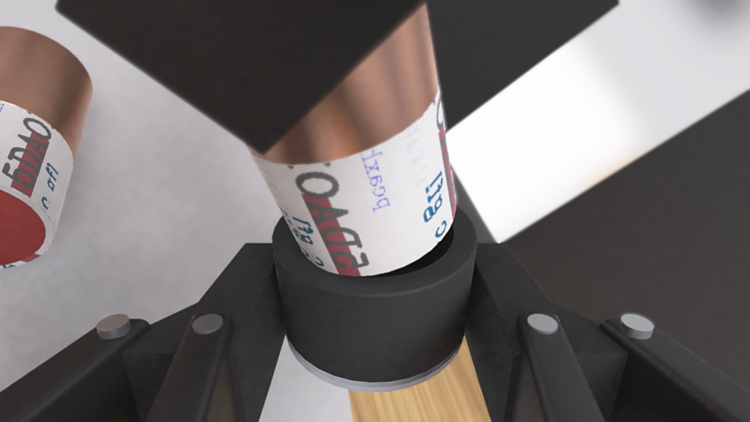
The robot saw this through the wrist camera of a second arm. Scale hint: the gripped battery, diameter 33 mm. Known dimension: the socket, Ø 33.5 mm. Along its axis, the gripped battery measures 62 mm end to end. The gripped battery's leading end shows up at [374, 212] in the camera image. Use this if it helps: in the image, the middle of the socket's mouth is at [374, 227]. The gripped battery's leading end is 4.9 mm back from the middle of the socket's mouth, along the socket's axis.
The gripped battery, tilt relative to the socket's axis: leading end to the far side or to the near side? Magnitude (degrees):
12° to the far side
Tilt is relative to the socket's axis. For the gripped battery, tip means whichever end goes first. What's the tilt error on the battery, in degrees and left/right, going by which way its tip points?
13° right
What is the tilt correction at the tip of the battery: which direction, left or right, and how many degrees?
Left, 13°
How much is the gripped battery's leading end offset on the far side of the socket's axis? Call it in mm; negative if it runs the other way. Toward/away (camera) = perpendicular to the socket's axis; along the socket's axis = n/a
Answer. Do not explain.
-2.1
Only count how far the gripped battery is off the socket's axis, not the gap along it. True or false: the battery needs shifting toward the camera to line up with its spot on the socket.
False
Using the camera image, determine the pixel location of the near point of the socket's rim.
[374, 277]
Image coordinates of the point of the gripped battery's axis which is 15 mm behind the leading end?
[355, 153]
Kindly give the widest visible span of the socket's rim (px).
158
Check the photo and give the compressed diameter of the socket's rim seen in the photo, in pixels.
86
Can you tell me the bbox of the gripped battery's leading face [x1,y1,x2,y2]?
[298, 162, 456, 277]
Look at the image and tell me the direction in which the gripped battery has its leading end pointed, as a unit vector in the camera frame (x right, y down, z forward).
[0.24, 0.71, 0.66]
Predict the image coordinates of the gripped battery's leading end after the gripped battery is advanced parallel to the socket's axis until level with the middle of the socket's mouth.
[374, 232]
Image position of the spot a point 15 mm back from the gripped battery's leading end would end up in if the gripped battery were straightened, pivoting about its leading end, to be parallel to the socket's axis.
[374, 143]
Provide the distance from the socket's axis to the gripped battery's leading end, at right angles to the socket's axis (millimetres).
2.1
